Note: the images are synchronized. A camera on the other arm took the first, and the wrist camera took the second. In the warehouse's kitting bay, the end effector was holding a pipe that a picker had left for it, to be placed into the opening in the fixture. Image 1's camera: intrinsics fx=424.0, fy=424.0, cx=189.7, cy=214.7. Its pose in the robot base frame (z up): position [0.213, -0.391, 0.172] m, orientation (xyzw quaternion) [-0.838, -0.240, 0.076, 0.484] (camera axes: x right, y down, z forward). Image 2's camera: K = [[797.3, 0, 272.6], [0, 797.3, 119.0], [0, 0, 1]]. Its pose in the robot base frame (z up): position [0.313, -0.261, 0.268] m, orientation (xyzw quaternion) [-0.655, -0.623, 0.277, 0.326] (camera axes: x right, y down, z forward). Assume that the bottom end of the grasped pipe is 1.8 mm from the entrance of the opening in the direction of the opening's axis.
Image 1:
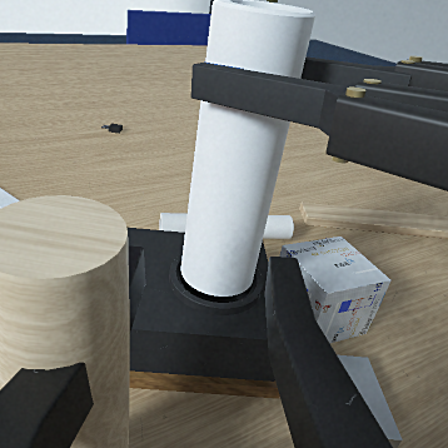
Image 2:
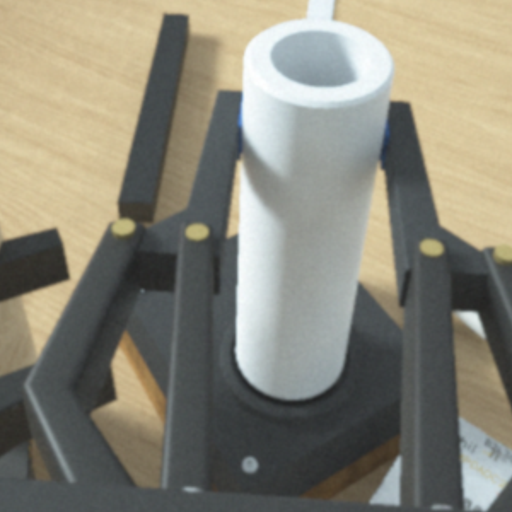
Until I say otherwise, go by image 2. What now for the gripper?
It's lined up and straight, so push it straight in.

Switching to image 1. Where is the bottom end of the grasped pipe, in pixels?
[217, 271]

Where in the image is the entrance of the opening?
[216, 274]

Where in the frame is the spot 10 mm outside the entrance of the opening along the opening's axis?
[219, 258]

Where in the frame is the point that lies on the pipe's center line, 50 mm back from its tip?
[233, 181]

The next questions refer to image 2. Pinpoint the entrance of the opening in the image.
[290, 353]

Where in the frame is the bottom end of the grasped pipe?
[290, 350]

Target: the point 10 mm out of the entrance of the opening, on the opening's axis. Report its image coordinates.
[291, 335]

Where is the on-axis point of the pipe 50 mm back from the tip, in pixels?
[300, 250]

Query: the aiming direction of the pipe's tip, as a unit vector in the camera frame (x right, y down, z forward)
[-0.05, 0.77, 0.63]

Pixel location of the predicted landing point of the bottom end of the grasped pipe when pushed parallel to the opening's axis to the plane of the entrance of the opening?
[290, 353]

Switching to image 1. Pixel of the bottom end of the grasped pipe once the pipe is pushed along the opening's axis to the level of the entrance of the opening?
[216, 274]
